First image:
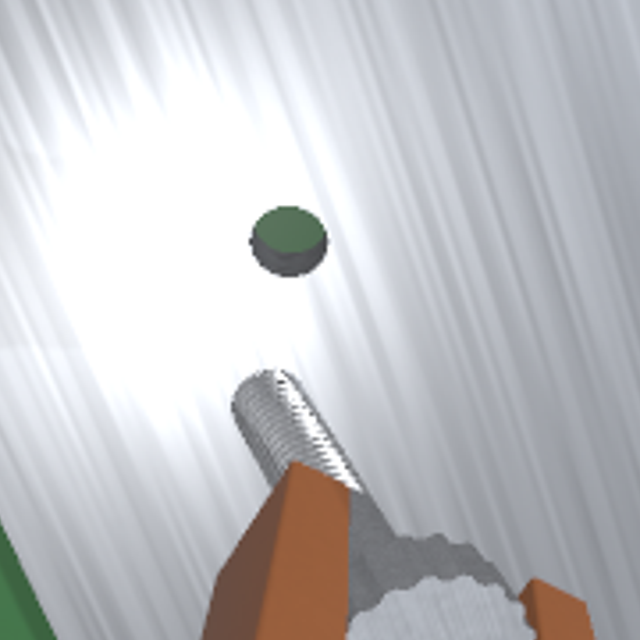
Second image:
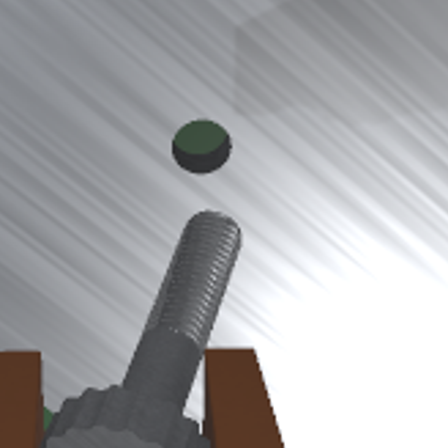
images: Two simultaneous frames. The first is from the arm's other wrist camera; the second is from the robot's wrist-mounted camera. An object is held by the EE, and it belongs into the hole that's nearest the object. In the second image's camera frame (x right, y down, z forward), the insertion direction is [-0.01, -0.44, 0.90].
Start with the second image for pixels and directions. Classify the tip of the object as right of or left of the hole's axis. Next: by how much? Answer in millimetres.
0 mm
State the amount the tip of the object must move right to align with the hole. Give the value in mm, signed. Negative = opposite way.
0
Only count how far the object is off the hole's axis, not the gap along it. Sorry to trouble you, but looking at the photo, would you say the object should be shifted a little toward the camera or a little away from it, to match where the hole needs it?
away
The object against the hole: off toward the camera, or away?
toward the camera
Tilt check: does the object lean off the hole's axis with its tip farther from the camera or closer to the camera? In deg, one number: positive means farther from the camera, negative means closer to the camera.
-6
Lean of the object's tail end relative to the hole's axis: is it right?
No
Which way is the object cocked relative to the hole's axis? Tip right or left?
Right
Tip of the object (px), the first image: (267, 401)
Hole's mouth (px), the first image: (288, 242)
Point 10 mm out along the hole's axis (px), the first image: (284, 291)
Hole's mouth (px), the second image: (201, 147)
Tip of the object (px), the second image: (214, 233)
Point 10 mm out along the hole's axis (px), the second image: (207, 186)
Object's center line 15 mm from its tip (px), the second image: (177, 330)
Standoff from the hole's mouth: 25 mm
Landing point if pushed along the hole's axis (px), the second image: (198, 128)
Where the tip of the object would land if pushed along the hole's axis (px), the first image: (279, 265)
